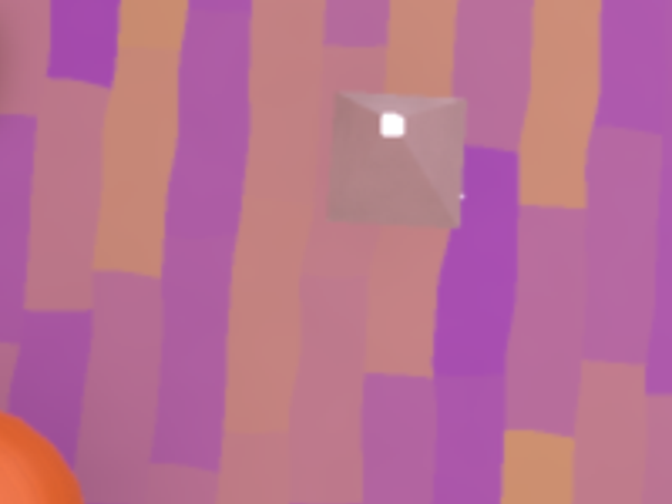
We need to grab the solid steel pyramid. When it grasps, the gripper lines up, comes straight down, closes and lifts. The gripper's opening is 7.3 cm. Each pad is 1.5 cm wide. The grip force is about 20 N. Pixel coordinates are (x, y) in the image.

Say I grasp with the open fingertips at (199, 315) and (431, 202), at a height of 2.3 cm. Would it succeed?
No
